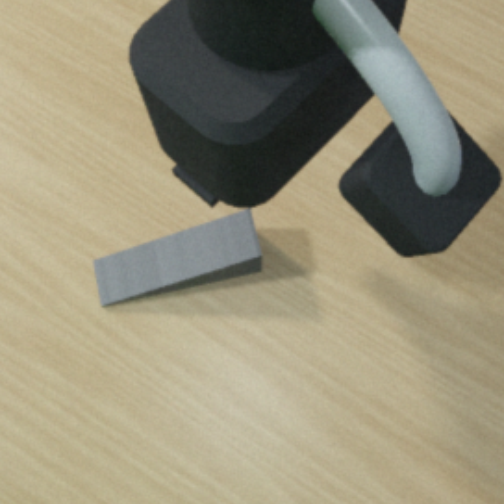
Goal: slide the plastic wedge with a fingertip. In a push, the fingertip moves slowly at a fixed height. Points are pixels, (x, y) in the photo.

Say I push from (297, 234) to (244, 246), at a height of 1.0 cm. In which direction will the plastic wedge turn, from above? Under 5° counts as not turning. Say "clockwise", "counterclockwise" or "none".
none

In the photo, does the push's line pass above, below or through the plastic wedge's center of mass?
Through it

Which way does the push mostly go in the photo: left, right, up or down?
left
